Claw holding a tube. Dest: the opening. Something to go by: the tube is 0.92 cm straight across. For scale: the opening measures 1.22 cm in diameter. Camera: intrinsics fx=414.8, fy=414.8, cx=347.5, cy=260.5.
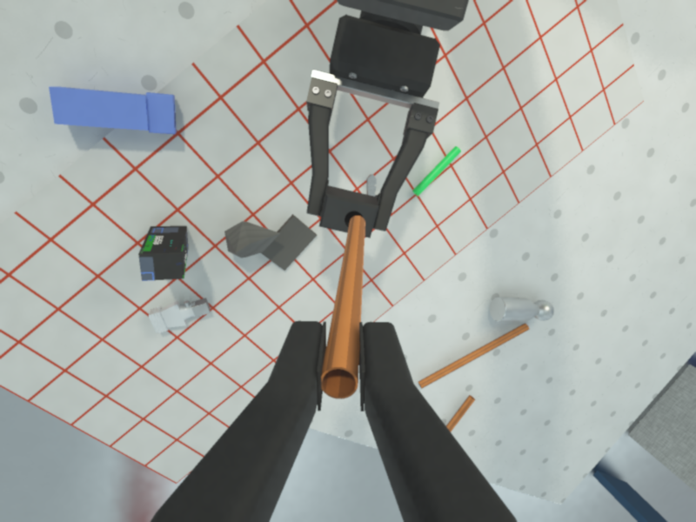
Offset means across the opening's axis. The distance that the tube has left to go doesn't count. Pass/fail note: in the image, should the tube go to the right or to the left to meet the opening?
To the left

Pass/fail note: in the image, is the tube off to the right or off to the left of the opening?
Off to the right

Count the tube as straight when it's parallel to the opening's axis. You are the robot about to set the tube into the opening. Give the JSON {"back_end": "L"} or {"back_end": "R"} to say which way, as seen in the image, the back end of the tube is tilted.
{"back_end": "L"}

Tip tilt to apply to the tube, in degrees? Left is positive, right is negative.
+3°

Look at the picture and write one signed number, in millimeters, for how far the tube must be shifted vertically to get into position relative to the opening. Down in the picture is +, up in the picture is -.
+5 mm

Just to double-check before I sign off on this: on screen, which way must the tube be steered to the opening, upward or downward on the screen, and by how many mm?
Downward, 5 mm

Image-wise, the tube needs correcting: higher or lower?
Lower
